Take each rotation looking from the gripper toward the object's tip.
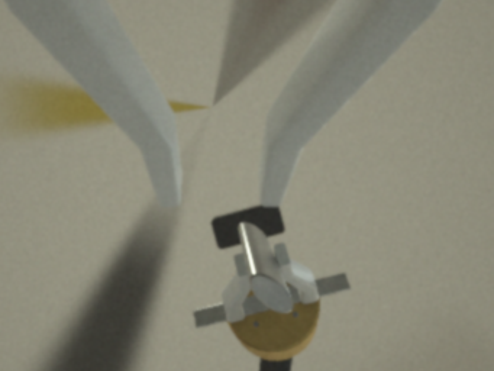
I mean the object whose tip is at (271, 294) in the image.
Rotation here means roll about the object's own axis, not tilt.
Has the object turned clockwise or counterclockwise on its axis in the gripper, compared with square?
Clockwise

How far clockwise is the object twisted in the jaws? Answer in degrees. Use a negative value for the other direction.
31
